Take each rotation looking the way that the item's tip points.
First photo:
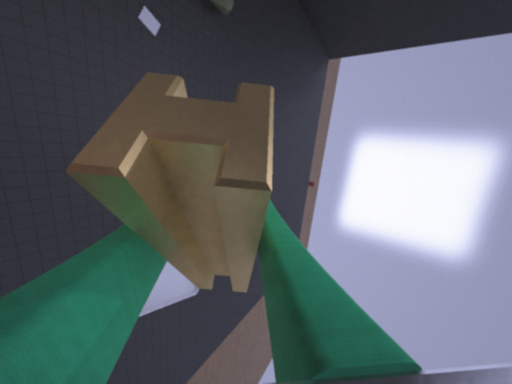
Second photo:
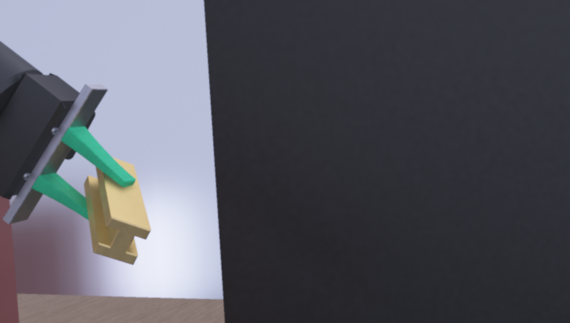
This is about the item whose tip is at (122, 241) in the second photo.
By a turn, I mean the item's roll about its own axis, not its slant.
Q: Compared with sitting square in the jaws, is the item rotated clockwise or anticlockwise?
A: Clockwise
